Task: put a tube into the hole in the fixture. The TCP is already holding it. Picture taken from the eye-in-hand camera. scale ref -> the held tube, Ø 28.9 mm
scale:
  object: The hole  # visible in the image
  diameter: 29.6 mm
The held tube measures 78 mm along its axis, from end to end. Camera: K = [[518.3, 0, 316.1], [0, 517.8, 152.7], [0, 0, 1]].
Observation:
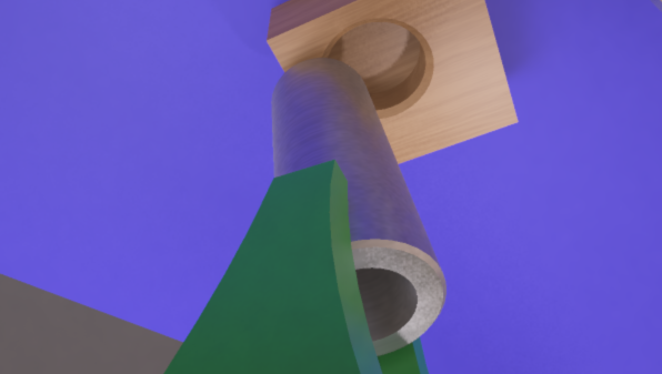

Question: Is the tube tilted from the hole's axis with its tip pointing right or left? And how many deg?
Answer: 5.5° left
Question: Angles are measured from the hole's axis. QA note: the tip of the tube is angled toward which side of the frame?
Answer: Left
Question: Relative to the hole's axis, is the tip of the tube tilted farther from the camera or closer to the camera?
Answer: farther
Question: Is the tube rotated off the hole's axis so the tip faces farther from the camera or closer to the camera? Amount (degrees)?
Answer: 5.5° farther
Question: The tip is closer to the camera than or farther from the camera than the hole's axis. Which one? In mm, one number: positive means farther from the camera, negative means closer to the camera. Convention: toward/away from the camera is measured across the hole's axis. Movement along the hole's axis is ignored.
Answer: 6.0
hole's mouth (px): (376, 72)
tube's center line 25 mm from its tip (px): (329, 147)
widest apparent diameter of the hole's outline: 102 px
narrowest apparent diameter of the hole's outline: 88 px
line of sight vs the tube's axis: 26.9°
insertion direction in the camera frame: [-0.01, -0.62, 0.79]
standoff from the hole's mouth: 4.2 mm
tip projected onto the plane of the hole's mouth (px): (319, 96)
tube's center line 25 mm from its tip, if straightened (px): (321, 155)
